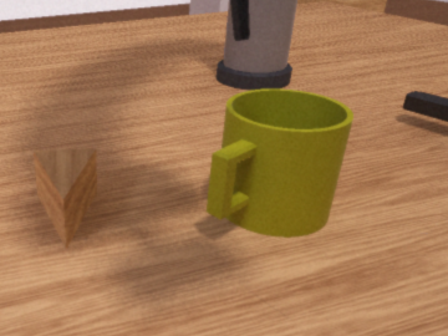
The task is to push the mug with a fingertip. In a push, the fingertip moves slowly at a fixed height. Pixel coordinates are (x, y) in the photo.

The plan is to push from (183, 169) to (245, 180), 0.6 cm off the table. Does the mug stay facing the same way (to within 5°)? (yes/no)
no
